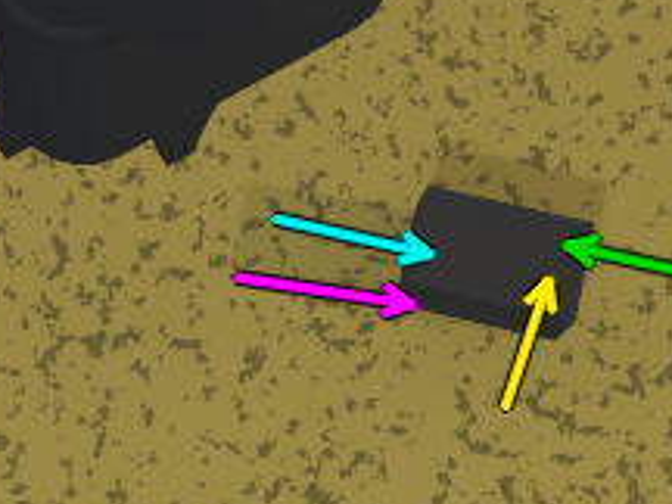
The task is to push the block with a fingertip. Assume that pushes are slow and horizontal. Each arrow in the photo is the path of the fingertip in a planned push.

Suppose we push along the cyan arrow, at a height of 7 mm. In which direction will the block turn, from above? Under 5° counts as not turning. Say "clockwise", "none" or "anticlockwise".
none
